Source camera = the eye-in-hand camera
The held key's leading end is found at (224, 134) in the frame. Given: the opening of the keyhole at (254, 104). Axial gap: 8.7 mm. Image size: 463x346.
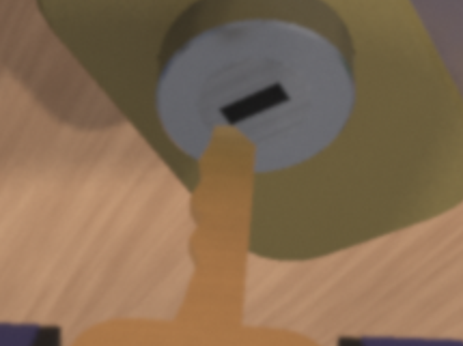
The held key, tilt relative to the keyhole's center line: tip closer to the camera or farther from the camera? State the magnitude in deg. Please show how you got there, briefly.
If it were straight, the held key would be seen about 44° from end-on
It's seen about 40° from end-on
Its rear end leans 44 - 40 = 4° closer to the camera, so its tip points farther from the camera
So: 4 degrees farther

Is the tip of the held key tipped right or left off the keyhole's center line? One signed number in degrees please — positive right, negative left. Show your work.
Tip at (224, 134)
20 mm back along its center line: (210, 264)
If it were straight, that would be at (219, 273)
The difference has a component of 8.6 px left
At about 9.91 px/mm, that's 8.6 / 9.91 = 0.9 mm
Its rear end leans asin(0.9 / 20) = 3° that way, so its tip points right
So: 3

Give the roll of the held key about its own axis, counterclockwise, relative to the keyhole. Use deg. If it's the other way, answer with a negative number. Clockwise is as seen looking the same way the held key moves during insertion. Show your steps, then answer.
Across its tip, its midline runs from (214, 133) to (233, 134)
Matched to the keyhole, that would run from (215, 137) to (232, 130)
So it's rolled about 32° clockwise
So: -32

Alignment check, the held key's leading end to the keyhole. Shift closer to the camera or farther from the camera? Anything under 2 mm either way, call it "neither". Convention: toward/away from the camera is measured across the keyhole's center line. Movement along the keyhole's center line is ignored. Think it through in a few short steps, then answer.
Tip at (224, 134), keyhole at (254, 104)
Gap along the axis ≈ 8.7 mm
Pushed straight in, it lands at (225, 80)
Its miss has a component of 23.8 px closer to the camera
Scale that way ≈ 6.68 px/mm
Offset = 23.8 / 6.68 = 3.6 mm
So: Farther

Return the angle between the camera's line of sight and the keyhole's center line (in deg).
42

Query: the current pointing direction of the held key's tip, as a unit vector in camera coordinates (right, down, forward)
[0.14, -0.81, 0.57]

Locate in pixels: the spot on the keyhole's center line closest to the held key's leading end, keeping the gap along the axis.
(253, 157)

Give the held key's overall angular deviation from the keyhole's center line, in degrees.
5
